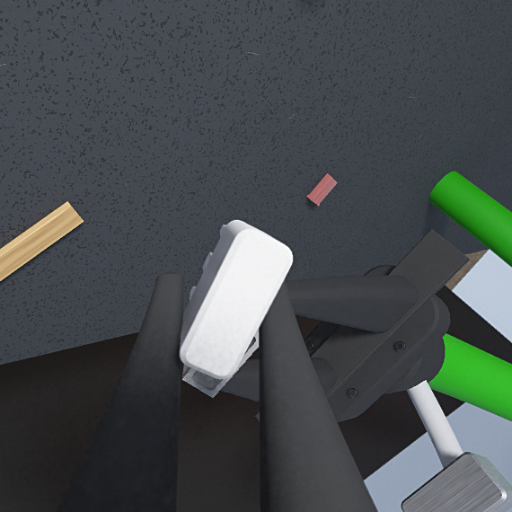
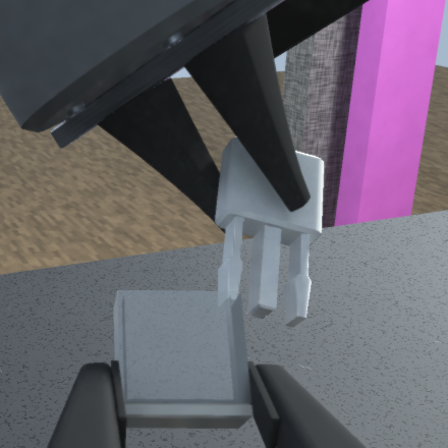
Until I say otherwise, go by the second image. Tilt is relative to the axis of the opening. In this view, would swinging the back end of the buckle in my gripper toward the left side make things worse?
No
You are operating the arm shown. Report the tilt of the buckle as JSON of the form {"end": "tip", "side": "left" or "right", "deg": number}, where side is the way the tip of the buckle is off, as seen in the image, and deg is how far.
{"end": "tip", "side": "left", "deg": 10}
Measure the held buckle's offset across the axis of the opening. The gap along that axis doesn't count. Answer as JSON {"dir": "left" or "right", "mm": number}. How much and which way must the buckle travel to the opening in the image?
{"dir": "left", "mm": 18.3}
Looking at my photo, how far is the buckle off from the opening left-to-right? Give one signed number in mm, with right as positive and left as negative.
+18.3 mm
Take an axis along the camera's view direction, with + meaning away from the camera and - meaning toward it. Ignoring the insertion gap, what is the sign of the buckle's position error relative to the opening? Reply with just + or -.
+
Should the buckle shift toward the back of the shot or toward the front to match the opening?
Toward the front
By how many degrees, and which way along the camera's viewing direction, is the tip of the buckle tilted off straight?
5° toward the camera
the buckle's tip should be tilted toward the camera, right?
no
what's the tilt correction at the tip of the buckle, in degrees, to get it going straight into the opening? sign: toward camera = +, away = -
-5°
